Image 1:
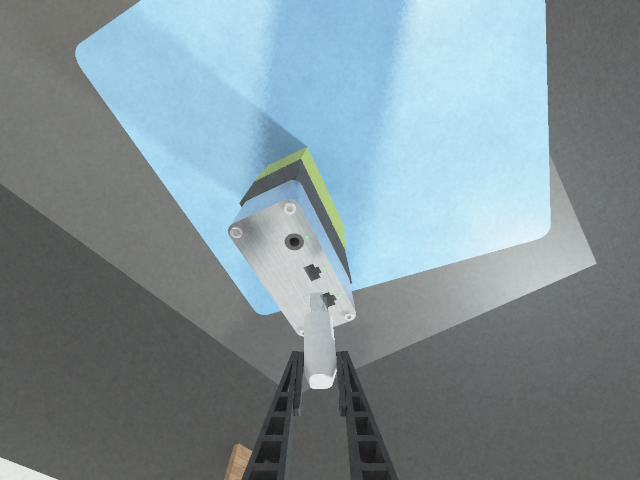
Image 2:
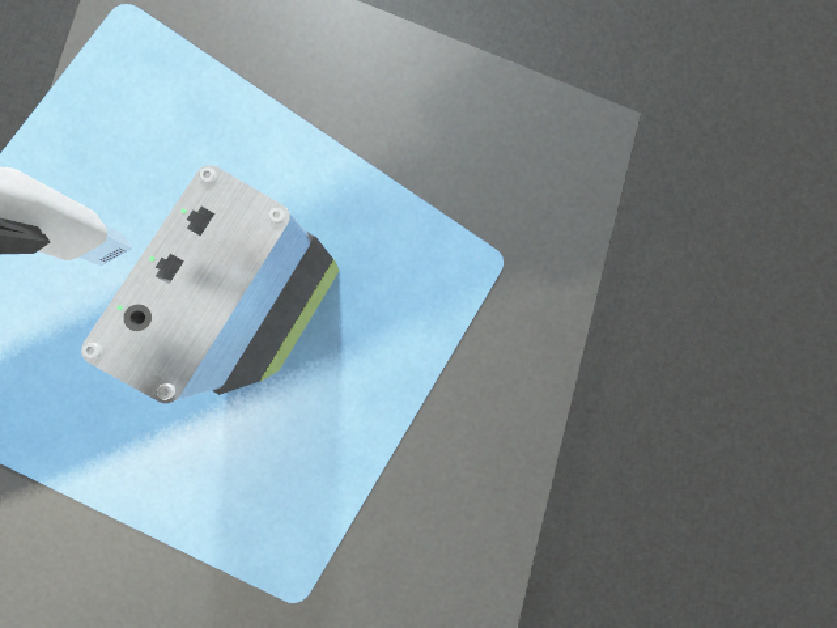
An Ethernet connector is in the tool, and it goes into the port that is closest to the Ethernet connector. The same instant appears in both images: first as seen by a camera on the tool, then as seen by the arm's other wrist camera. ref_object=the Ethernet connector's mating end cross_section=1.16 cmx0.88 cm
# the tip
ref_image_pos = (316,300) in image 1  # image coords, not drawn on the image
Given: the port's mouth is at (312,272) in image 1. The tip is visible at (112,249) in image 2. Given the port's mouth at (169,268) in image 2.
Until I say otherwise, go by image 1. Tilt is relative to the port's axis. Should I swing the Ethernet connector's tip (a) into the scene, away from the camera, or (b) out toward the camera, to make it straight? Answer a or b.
a
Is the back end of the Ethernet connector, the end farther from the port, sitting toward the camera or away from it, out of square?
Away from it
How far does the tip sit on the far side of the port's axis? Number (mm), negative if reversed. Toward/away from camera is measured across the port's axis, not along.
-1.3
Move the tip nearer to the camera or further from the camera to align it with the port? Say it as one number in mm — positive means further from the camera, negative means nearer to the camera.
1.3
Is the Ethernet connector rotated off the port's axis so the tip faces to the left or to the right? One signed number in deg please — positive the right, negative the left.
-1.4
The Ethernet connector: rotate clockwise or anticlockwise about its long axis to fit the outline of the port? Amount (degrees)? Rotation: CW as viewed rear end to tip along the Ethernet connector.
24.8° anticlockwise
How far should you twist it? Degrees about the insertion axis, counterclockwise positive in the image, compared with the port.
+24.8
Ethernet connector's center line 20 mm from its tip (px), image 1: (318,330)
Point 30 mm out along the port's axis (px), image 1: (312,304)
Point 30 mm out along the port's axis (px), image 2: (116,252)
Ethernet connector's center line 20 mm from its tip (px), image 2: (64,228)
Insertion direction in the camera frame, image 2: [-0.07, 0.06, 1.00]
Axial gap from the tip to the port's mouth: 28.2 mm
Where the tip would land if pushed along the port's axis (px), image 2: (163,265)
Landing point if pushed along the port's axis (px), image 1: (316,271)
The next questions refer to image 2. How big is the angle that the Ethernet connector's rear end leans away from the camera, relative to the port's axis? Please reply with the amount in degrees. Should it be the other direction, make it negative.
-1.9
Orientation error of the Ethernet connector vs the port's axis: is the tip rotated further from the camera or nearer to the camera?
Further
